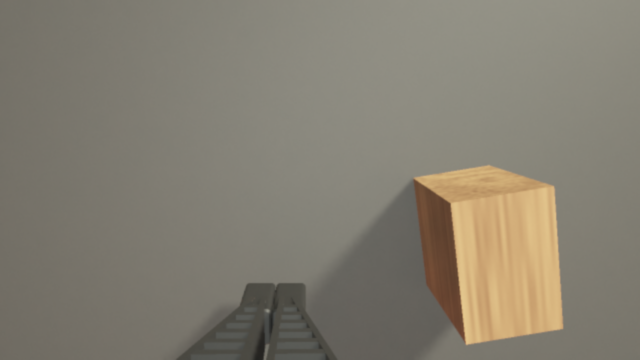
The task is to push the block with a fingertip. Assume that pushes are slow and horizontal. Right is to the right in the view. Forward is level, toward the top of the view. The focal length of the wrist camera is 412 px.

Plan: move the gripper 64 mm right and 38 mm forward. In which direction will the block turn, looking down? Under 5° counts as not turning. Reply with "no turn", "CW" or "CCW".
CW

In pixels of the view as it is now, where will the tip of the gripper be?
(485, 176)

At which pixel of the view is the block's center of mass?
(479, 244)

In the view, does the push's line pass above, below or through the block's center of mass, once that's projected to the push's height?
Above it

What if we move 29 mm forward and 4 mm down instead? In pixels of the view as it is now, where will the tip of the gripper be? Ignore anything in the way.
(275, 205)

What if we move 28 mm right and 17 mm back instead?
(363, 346)

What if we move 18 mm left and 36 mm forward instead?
(212, 185)
